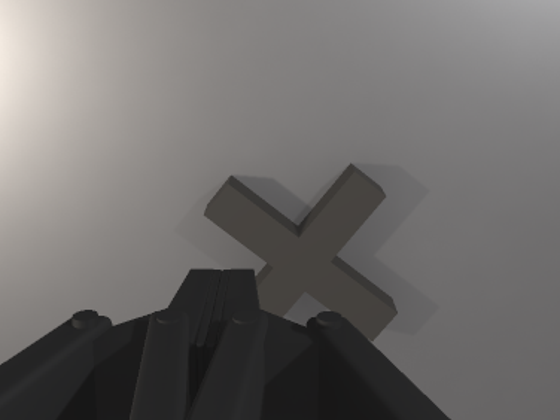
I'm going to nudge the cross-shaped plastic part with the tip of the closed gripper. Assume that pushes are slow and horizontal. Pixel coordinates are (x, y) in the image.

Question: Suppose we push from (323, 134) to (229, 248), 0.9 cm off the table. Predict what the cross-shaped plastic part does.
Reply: It slides, and turns counterclockwise by about 40° (seen from above).
